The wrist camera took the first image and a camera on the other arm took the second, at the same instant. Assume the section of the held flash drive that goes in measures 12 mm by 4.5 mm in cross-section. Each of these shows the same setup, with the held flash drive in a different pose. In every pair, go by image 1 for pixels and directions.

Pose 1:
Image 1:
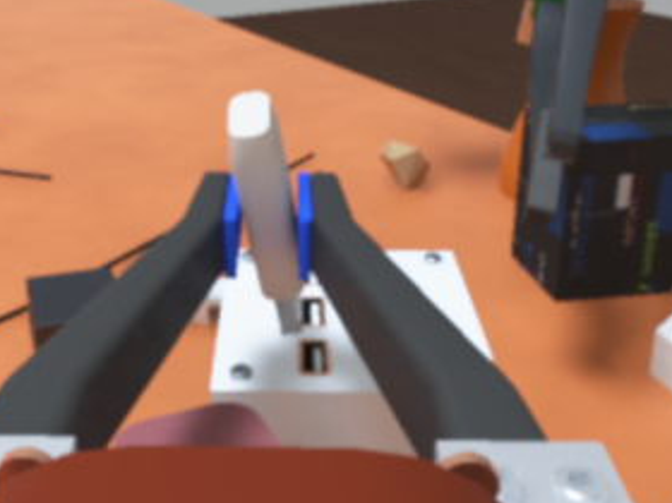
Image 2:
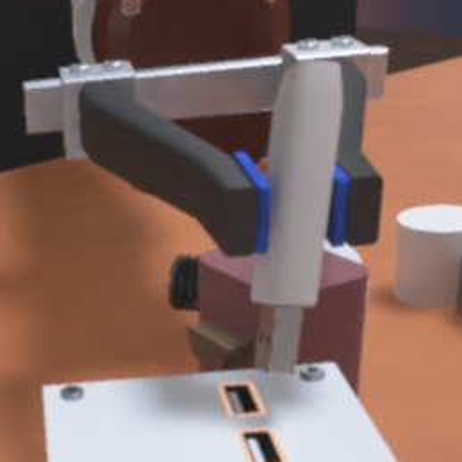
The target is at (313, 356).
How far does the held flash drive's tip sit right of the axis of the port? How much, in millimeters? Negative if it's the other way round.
-4.8
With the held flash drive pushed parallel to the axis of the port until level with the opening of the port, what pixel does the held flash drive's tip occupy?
(290, 344)
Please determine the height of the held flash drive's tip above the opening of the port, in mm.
7.4 mm

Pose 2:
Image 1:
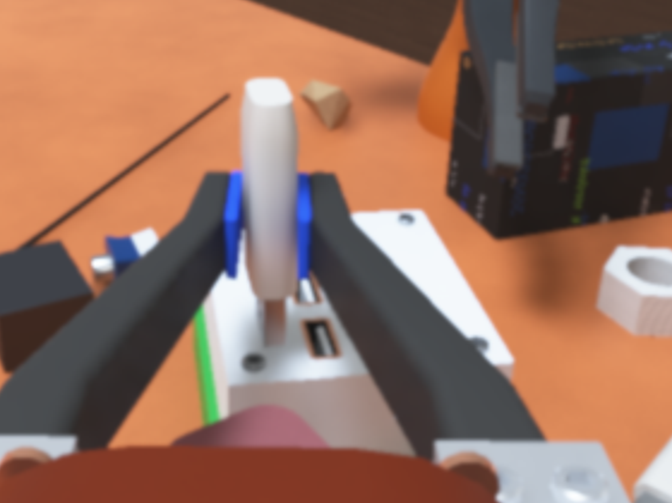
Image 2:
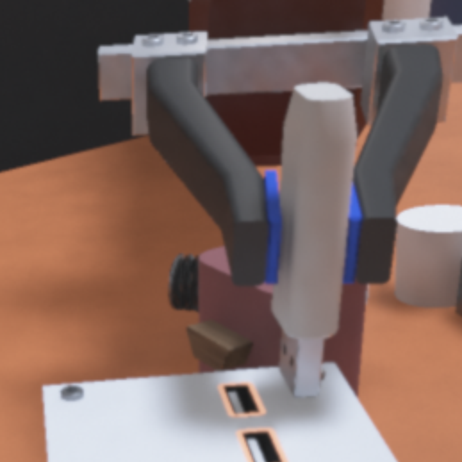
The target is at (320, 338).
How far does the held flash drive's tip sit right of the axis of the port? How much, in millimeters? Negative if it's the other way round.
-10.2
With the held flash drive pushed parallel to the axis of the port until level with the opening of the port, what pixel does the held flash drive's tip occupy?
(270, 339)
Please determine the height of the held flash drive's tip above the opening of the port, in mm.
2.6 mm

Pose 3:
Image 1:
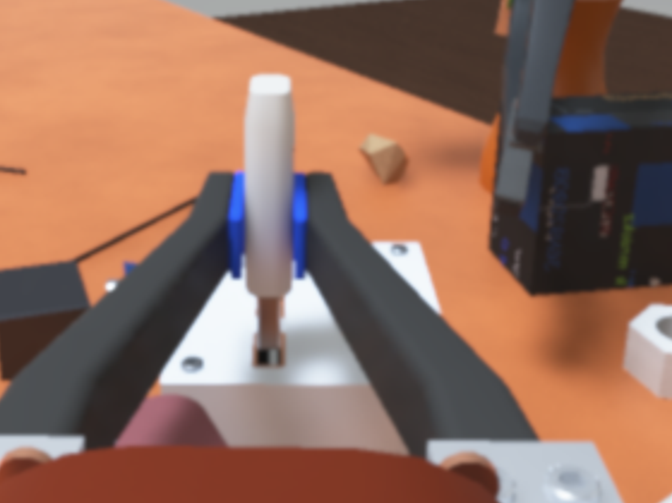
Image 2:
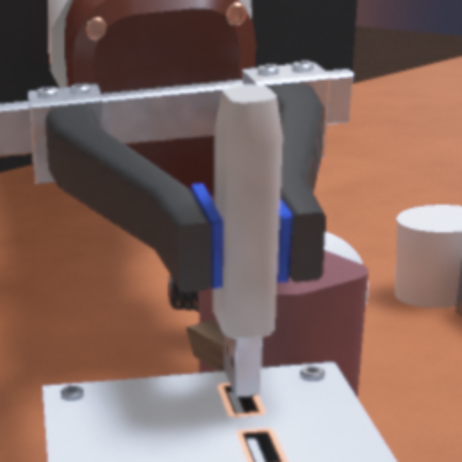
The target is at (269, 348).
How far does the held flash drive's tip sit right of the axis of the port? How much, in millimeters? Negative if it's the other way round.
0.0
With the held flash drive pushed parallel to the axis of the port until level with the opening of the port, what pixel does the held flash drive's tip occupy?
(269, 348)
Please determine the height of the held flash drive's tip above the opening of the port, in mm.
3.4 mm

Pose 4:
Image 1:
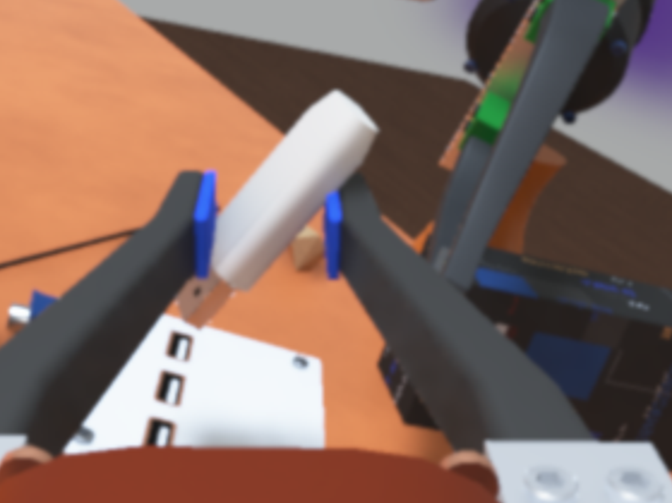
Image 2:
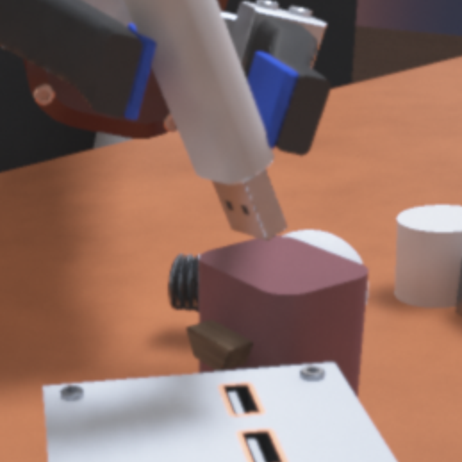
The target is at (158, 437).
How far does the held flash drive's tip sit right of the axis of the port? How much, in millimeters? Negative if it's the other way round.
-2.8
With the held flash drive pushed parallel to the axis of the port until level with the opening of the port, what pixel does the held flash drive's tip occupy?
(143, 440)
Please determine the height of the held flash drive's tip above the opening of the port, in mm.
31.3 mm
